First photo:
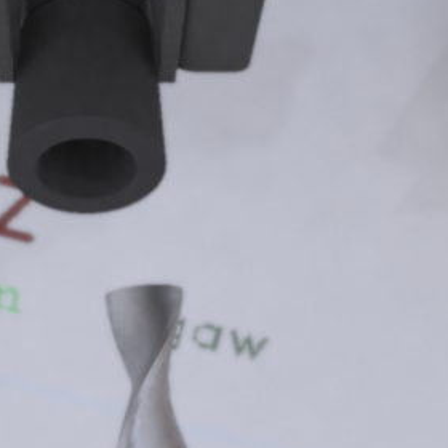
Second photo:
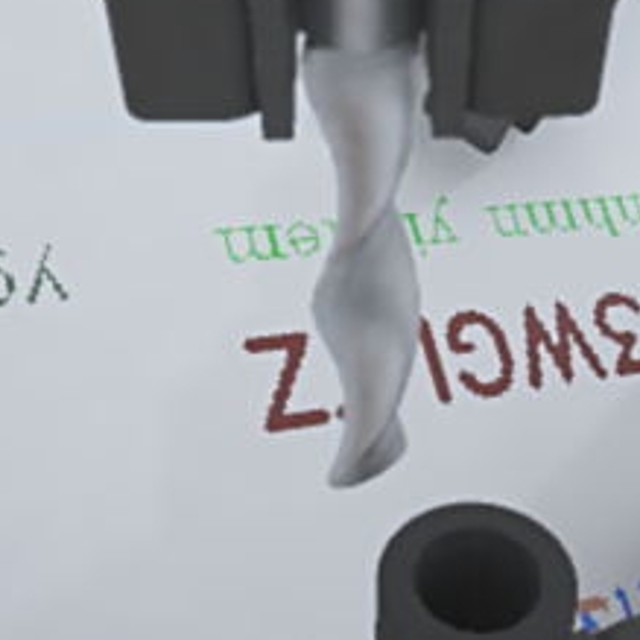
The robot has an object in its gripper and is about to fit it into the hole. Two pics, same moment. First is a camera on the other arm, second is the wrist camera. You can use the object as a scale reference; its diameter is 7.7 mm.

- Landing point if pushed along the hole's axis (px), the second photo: (367, 540)
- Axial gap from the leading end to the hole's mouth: 9.1 mm
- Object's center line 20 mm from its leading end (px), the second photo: (364, 253)
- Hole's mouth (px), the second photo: (477, 576)
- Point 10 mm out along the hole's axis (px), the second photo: (484, 488)
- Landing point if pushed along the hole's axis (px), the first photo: (138, 213)
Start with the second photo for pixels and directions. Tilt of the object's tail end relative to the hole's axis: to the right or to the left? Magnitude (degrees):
1 degree left
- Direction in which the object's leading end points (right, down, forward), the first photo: [-0.01, -0.74, 0.67]
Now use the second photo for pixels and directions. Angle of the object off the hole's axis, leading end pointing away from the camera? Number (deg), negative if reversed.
0
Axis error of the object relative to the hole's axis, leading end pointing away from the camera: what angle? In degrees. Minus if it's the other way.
0
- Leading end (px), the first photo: (143, 292)
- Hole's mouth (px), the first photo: (86, 171)
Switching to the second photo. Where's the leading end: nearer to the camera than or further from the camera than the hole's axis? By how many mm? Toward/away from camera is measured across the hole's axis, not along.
3.0 mm further
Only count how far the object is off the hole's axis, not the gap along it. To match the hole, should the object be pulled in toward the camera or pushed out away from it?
Pulled in
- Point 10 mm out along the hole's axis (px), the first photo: (86, 262)
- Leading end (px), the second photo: (367, 460)
